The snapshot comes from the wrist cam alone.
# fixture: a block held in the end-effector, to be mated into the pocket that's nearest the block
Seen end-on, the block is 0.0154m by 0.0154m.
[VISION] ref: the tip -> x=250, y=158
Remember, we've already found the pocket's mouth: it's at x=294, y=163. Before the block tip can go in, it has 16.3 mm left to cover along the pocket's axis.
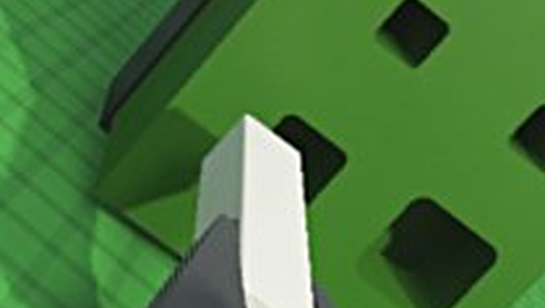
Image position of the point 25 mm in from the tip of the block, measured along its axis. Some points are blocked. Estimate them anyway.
x=250, y=219
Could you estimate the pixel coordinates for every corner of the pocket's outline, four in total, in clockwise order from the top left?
x=289, y=109, x=352, y=157, x=299, y=215, x=237, y=168
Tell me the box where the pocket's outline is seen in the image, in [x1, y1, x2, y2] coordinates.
[237, 109, 352, 215]
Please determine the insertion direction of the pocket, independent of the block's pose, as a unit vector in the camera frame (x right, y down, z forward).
[0.00, -0.25, 0.97]
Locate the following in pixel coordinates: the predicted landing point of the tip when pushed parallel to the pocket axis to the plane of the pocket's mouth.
x=248, y=129
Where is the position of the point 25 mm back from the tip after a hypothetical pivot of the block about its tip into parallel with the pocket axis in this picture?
x=254, y=213
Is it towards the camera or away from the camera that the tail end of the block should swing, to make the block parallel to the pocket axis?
Towards
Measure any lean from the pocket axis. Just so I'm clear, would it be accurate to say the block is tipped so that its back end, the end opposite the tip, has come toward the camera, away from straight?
No
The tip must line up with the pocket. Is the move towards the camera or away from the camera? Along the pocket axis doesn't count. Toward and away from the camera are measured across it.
Away
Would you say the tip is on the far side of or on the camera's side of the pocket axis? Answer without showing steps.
Camera's side
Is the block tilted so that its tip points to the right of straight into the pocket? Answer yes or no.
yes
